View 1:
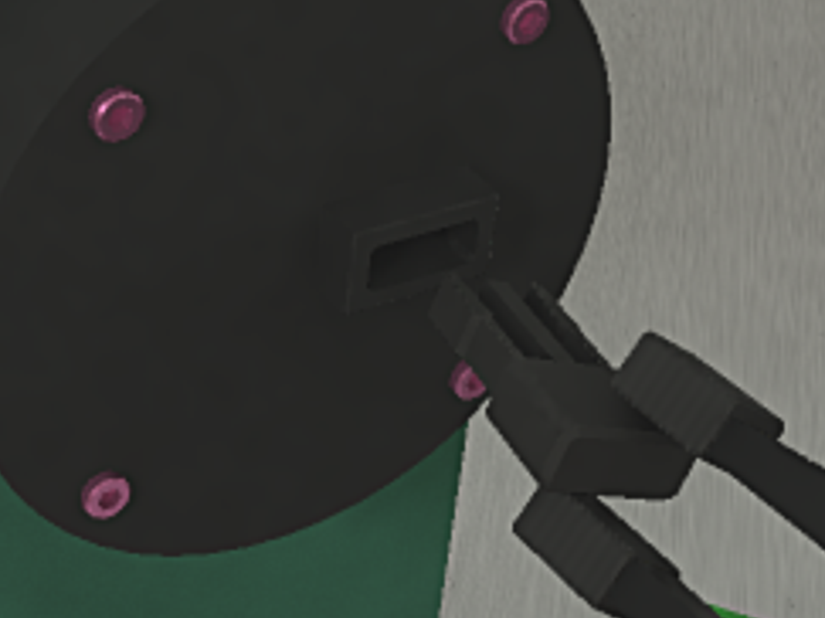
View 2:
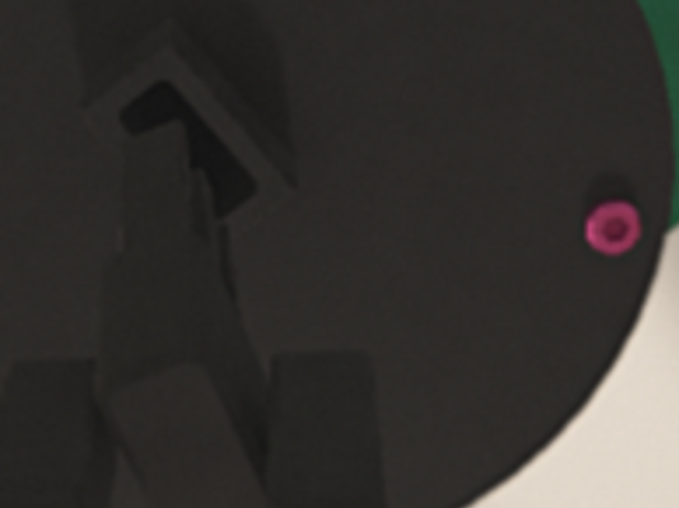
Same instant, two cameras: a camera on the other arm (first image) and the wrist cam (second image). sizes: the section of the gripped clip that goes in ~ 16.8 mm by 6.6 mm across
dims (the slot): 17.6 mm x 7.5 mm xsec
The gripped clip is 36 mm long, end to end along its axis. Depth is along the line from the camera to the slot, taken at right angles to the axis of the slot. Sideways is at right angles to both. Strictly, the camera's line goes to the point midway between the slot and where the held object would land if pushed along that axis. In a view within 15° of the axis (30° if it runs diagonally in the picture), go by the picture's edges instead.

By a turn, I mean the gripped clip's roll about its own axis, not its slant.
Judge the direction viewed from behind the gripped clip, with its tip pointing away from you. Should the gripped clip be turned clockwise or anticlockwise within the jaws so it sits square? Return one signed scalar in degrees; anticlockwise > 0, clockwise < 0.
-18.2
